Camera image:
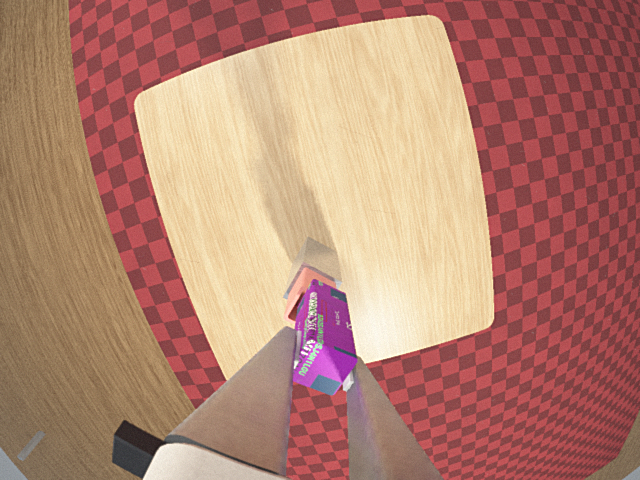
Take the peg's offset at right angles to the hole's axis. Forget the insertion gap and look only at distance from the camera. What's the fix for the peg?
Move it away from the camera.

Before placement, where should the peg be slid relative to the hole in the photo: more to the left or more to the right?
It should be slid more to the left.

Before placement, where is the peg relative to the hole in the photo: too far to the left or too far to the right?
It's too far to the right.
